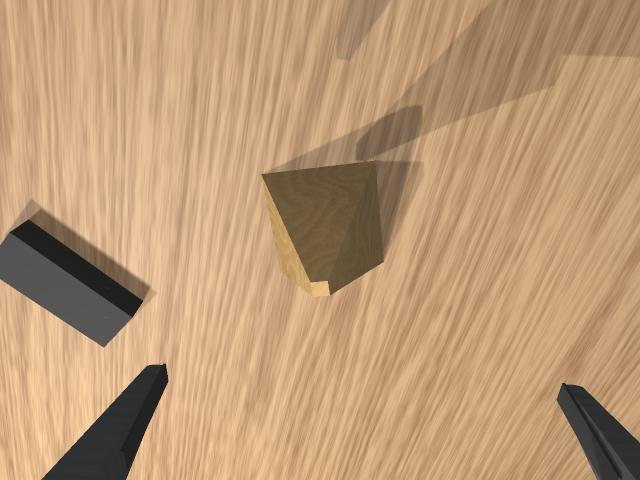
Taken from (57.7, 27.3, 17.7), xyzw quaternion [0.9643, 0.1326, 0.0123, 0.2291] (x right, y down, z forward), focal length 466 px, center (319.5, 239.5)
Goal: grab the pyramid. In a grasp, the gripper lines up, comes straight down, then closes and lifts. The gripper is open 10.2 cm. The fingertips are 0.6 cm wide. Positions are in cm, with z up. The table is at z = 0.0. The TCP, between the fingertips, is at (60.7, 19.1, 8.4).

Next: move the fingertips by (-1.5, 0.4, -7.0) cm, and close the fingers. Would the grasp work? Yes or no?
Yes

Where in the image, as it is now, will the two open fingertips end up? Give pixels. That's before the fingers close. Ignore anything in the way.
(190, 229) and (452, 240)

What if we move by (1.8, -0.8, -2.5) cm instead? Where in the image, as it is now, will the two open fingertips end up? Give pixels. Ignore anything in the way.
(246, 349) and (567, 364)

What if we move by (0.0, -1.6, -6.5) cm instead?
(216, 289) and (472, 300)

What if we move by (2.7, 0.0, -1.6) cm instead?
(273, 356) and (619, 373)

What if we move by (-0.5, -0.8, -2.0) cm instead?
(169, 342) and (504, 358)
